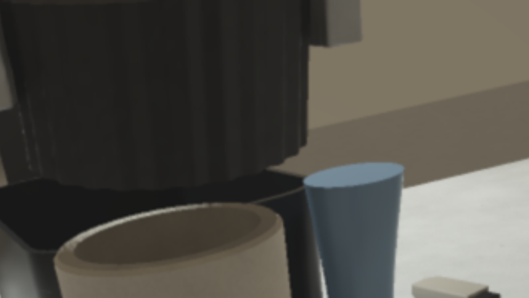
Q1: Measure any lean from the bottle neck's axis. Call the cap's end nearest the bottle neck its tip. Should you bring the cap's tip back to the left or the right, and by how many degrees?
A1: The right, 5°

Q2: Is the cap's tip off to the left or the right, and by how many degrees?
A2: The left, 5°

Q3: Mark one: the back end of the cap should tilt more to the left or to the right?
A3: left

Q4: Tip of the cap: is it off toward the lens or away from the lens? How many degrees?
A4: Away from the lens, 7°

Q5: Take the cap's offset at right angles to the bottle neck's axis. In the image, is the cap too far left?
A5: No

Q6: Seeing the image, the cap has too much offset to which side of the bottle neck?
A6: The right
